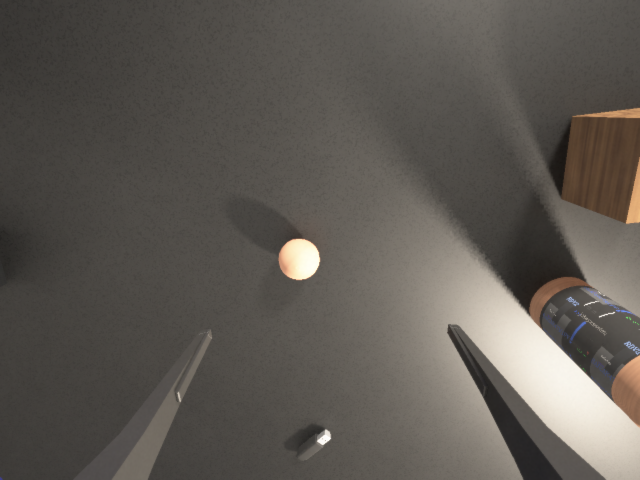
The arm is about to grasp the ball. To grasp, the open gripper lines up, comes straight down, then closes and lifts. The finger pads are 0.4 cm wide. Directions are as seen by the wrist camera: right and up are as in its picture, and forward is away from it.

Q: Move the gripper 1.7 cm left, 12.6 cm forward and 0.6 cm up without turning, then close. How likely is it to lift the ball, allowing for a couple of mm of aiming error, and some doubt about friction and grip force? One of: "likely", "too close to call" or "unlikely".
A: unlikely

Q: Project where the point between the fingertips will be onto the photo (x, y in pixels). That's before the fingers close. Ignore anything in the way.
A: (303, 280)

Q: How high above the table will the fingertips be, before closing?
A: 2.1 cm
